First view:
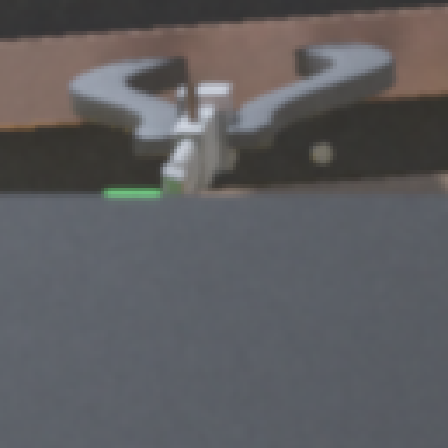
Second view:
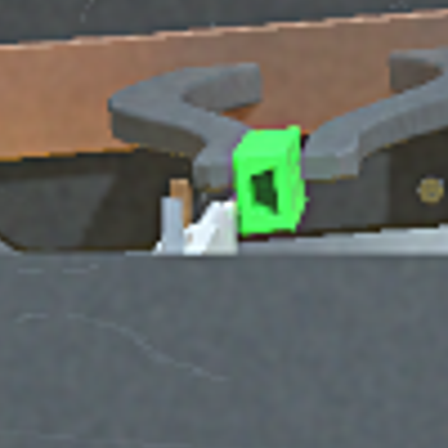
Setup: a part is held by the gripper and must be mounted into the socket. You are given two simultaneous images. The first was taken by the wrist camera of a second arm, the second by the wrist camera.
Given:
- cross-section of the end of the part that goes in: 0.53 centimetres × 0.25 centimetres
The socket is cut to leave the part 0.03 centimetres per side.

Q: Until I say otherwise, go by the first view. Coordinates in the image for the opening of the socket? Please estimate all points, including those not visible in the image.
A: (135, 230)
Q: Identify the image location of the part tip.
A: (173, 192)
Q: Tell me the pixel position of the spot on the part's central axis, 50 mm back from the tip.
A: (201, 138)
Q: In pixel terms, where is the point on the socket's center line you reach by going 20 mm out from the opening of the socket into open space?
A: (153, 199)
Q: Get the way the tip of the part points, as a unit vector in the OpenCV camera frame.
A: [0.00, 0.21, -0.98]
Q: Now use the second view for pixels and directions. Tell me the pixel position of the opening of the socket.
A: (263, 193)
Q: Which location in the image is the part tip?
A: (223, 223)
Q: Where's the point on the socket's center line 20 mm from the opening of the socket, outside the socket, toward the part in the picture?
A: (247, 221)
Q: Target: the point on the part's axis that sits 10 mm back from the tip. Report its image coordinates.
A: (214, 240)
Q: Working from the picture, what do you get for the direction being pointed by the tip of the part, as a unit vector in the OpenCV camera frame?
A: [-0.02, -0.24, 0.97]
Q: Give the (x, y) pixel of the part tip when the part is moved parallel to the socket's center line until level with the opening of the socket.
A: (243, 191)
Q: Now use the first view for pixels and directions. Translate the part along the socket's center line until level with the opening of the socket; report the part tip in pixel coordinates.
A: (154, 226)
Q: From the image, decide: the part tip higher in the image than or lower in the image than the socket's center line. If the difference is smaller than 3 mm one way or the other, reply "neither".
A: neither
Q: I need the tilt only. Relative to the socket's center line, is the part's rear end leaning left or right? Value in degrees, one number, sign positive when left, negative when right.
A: 0
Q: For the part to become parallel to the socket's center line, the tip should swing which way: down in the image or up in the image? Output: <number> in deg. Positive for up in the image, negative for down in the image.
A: 0
